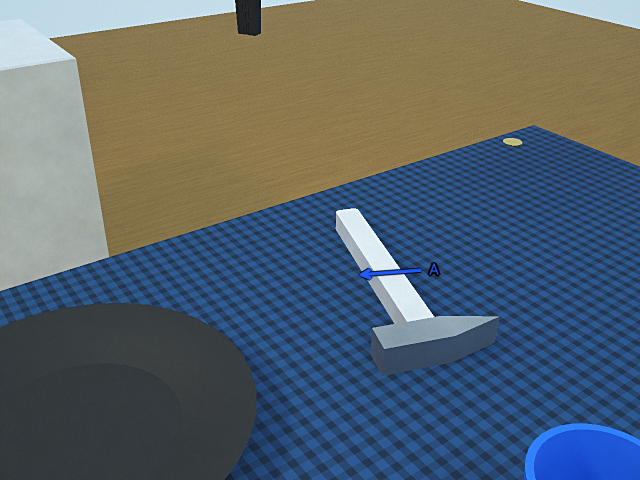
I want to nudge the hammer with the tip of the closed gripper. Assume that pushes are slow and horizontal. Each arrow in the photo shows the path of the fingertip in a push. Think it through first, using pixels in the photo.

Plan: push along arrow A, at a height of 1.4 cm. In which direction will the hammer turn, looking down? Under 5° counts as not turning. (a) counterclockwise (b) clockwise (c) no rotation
Center of mass: (420, 332)
Path: (420, 270) to (361, 274)
Looking along the push, its line passes 7.7 cm right of the center of mass.
Pushing on the right turns it counterclockwise.
Answer: a
